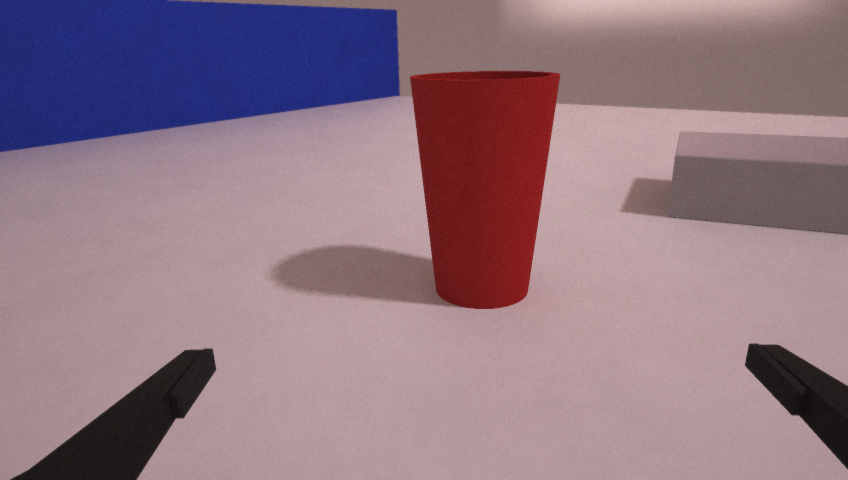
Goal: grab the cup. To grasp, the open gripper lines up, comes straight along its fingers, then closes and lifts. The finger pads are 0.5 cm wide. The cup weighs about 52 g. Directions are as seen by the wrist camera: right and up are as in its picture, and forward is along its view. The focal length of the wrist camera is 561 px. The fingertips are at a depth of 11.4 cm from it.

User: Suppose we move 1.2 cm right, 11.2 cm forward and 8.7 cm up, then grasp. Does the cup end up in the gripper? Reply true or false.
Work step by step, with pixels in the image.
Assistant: Open fingertips: (348, 86) and (616, 80)
Their height above the table: 9.5 cm
Way in: clear.
The fingers overlap it by 2.2 cm from their tips.
Width at the pads: 5.6 cm
Once gripped, the pads press on it about 20° from head-on.
Weight: about 52 g
Center of mass: (482, 191)
The pads can hold that.
Answer: true
